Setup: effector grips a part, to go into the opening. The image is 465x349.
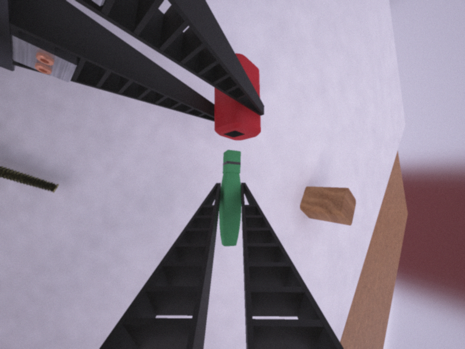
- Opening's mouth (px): [234, 134]
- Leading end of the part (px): [232, 151]
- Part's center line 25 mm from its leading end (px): [230, 190]
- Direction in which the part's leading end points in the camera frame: [0.03, -0.99, 0.13]

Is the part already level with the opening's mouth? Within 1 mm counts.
No
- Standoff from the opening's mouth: 11.1 mm
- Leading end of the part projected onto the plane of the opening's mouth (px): [231, 135]

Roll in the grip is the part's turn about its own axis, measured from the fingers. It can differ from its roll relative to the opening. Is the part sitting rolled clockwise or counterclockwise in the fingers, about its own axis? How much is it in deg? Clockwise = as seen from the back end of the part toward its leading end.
Hard to tell from this view: probably between 47.0° clockwise and 14.0° clockwise. I'd look again from closer, or from another side.

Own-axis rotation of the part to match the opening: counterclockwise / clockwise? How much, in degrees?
Can't tell exactly from this view: somewhere between 47.0° clockwise and 13.0° clockwise. A closer look or another angle would help.

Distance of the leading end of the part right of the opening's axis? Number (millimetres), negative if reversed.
-1.6

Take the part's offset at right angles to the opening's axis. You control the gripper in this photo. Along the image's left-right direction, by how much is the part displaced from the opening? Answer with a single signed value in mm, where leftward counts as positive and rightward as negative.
+1.6 mm

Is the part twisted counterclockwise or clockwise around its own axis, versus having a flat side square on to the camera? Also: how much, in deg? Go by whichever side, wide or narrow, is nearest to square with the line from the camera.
Hard to tell from this view: probably between 31.0° clockwise and 3.0° counterclockwise. I'd look again from closer, or from another side.

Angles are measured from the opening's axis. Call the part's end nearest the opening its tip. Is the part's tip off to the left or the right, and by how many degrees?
The right, 2.4°

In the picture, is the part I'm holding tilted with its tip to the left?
No
